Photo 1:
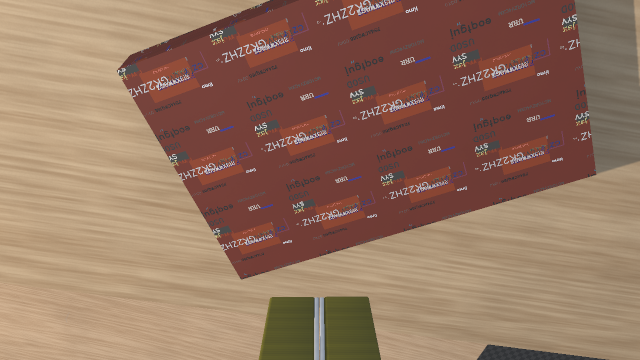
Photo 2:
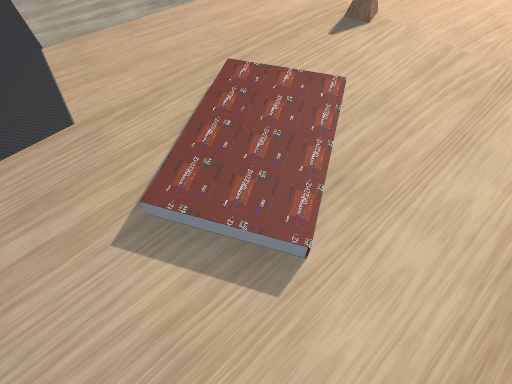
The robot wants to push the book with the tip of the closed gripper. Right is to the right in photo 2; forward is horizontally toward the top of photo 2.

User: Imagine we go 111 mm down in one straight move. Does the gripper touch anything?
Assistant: No
